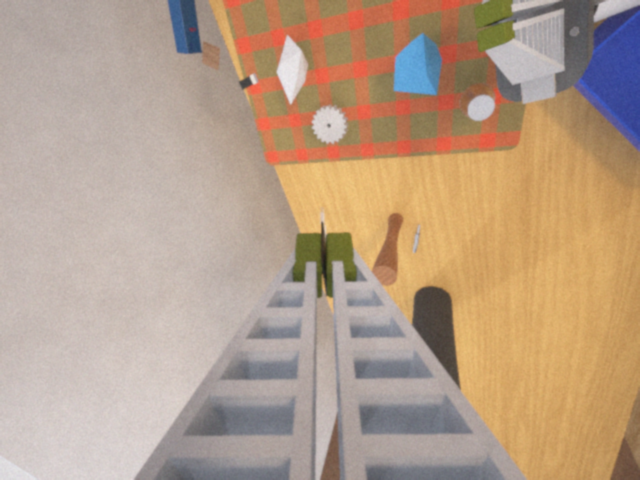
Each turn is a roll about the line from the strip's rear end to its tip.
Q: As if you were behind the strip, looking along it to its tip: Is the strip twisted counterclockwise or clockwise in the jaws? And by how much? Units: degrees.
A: Counterclockwise, 6°
